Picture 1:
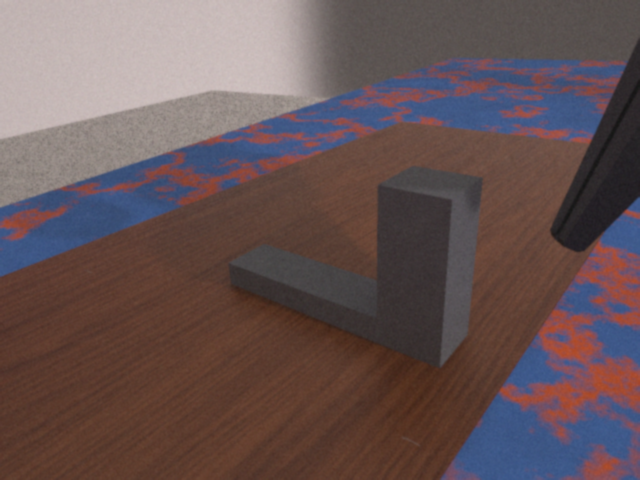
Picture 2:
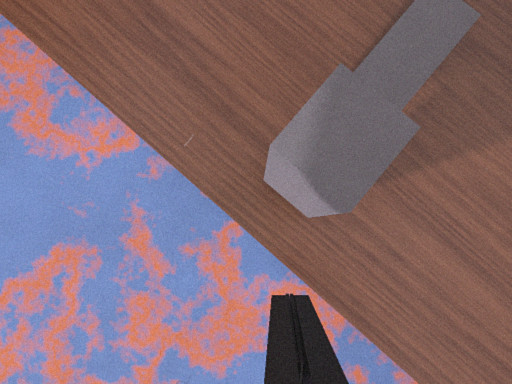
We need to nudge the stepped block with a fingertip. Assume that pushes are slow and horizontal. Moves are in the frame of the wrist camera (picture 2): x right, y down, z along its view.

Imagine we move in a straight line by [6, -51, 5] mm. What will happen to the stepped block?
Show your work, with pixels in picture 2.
The push goes from [288, 303] to [306, 132].
In picture 2, it goes mostly up.
The center of mass is at [348, 126]. Projected to the push's height, it's at [367, 106].
The push's line passes left of the center of mass.
Pushing up, left of the center of mass, turns it clockwise.
Answer: It slides, and turns clockwise by about 10° (seen from above).
